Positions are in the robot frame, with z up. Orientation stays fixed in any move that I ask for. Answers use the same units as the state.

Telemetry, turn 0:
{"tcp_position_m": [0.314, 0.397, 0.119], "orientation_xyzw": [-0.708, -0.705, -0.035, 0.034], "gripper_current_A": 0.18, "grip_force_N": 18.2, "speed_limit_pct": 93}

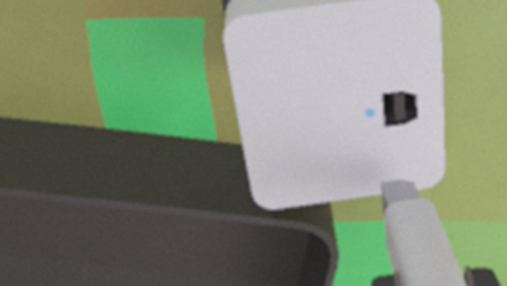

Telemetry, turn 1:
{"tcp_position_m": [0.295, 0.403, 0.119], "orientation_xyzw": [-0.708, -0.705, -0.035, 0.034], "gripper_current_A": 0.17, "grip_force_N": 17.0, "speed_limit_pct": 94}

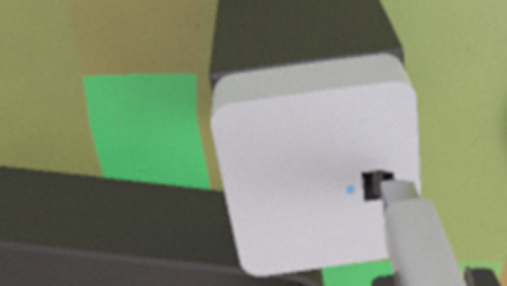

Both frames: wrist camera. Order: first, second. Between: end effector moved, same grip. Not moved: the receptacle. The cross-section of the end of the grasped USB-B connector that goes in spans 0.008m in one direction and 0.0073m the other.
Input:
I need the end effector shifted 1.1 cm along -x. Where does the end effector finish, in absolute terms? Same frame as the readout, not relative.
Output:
[0.284, 0.403, 0.119]

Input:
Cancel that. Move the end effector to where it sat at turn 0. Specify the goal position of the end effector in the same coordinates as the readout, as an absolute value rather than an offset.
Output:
[0.314, 0.397, 0.119]

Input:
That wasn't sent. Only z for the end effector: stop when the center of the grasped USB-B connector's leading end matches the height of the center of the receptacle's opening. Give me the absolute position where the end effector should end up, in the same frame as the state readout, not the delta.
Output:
[0.295, 0.403, 0.112]
